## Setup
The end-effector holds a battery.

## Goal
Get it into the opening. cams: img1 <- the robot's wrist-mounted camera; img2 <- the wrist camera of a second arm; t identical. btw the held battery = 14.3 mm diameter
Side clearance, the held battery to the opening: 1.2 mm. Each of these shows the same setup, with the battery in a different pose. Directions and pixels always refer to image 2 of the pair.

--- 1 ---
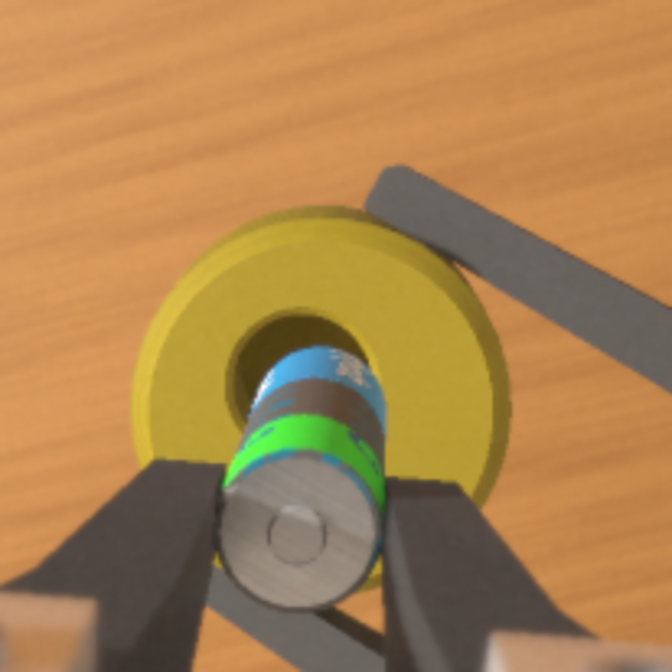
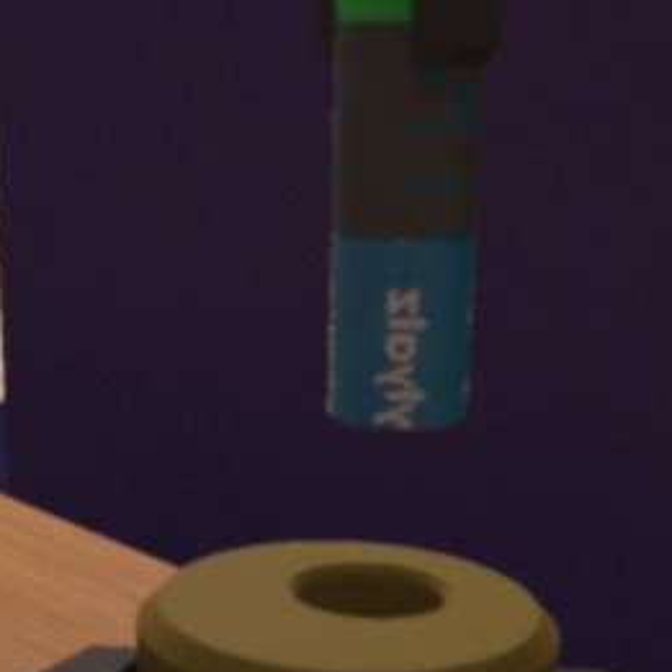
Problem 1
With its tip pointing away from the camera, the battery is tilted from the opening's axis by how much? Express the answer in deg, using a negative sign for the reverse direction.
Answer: -1

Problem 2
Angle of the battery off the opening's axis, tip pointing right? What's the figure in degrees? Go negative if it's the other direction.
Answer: 1

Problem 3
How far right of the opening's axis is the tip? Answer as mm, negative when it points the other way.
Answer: 2

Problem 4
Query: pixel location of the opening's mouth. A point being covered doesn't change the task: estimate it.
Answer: (370, 589)

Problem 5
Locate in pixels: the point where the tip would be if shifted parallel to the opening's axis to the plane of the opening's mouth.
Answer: (385, 595)

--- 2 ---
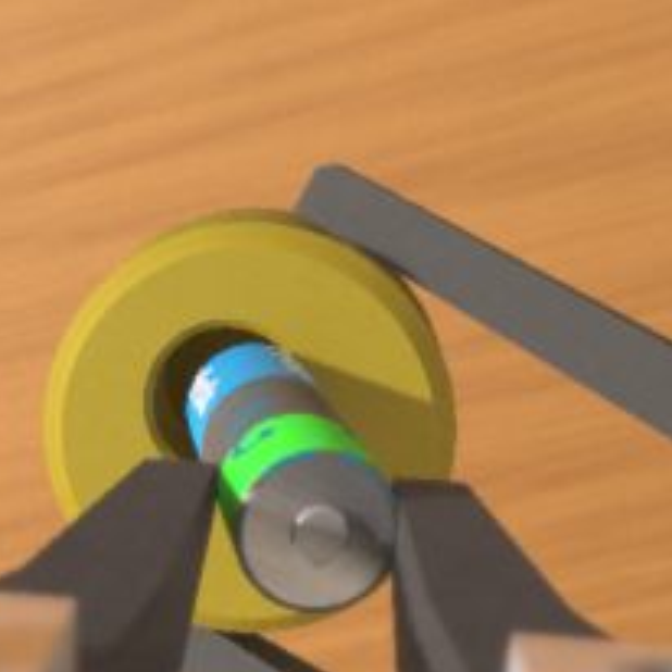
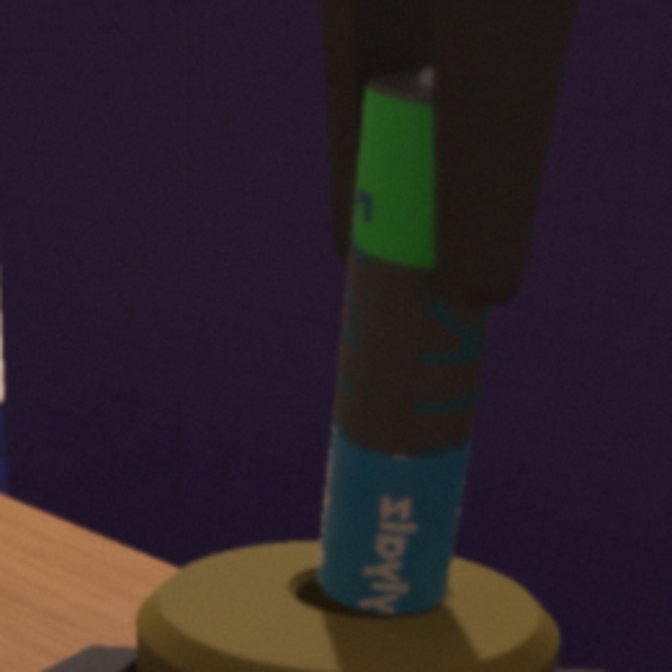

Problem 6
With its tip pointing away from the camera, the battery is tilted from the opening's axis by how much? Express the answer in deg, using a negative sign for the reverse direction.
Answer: 8

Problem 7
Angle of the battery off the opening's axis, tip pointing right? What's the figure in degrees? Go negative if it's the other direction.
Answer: -3

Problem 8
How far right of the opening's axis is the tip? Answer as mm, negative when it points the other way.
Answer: 1

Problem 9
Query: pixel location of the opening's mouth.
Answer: (370, 589)

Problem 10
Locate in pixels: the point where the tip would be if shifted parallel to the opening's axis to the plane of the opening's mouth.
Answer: (381, 597)
